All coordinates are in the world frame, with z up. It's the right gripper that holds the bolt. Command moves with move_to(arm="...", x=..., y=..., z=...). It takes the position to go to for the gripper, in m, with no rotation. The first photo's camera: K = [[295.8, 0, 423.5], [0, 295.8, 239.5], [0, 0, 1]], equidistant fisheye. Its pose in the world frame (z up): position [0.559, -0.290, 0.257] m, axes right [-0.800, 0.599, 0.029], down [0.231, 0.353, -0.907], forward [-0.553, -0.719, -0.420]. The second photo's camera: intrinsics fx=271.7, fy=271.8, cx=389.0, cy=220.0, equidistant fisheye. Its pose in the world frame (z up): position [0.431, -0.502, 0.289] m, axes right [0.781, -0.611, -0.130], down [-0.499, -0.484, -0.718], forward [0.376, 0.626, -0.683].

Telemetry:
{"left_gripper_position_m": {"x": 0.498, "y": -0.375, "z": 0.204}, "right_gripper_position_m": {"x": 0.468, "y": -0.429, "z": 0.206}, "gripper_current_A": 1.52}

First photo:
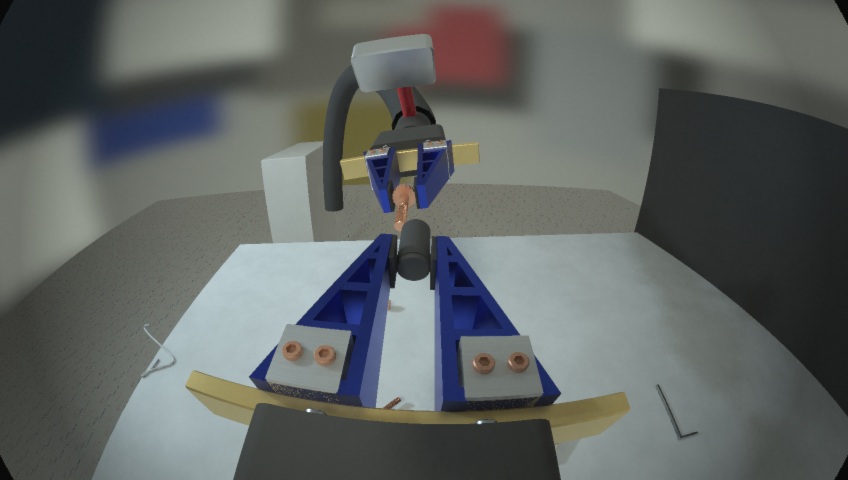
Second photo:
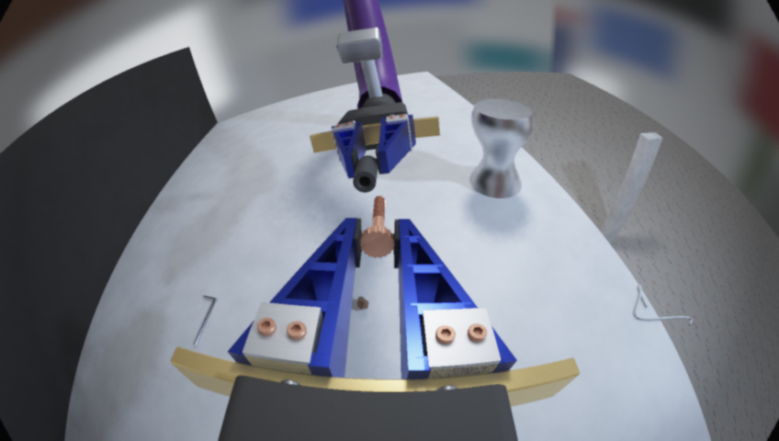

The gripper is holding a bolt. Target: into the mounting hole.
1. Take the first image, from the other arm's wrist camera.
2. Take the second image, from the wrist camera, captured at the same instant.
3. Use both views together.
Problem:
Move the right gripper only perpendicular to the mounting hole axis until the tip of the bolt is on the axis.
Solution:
move_to(arm="right", x=0.462, y=-0.423, z=0.211)
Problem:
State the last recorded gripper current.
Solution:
1.52 A
